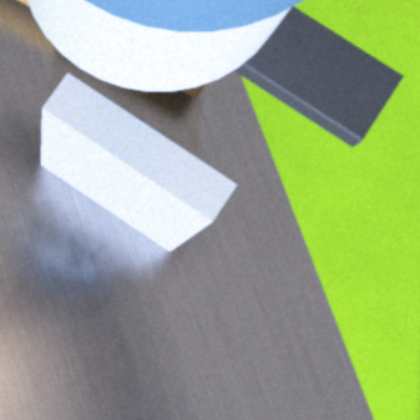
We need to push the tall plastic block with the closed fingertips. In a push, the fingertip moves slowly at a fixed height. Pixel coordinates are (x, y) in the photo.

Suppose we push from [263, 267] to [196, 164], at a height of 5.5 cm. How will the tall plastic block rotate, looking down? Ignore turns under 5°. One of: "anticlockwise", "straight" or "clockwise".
anticlockwise
